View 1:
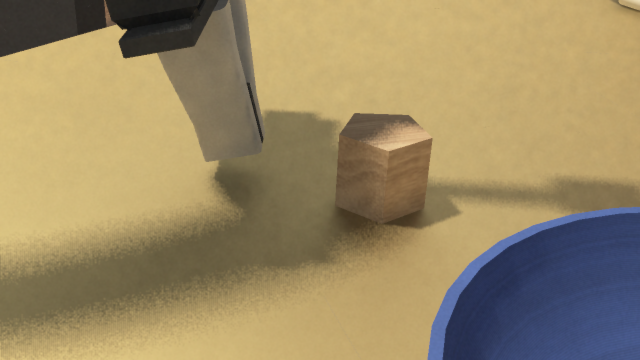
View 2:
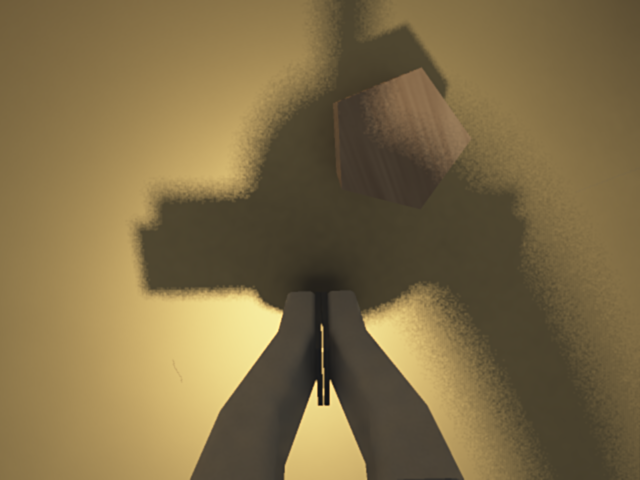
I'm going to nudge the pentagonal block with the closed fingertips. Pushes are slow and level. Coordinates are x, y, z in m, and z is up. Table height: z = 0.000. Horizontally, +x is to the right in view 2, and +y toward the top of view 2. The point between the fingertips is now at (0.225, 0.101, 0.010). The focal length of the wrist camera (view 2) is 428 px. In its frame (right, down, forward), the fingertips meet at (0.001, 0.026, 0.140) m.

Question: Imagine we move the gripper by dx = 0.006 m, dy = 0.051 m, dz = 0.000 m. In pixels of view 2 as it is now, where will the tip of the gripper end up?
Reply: (341, 162)

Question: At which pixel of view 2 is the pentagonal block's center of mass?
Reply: (388, 138)

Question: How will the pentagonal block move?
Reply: It slides, and turns clockwise by about 25° (seen from above).
